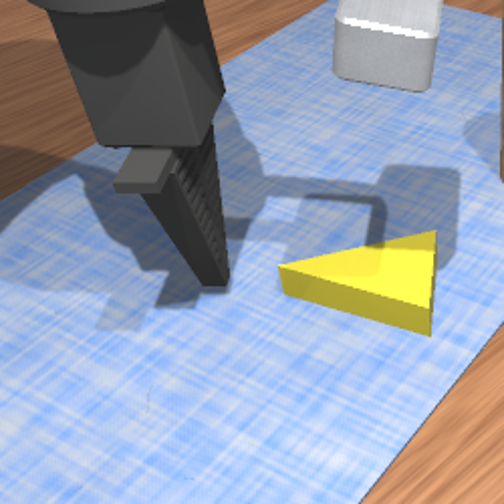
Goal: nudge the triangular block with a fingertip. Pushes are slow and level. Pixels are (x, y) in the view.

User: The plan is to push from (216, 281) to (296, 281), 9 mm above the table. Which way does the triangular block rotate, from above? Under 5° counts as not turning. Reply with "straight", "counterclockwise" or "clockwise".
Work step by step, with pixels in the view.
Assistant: In the view, it goes mostly right.
The center of mass is at (382, 281).
The push's line passes through the center of mass.
Pushing right, through the center of mass, slides it with almost no turn.
Answer: straight
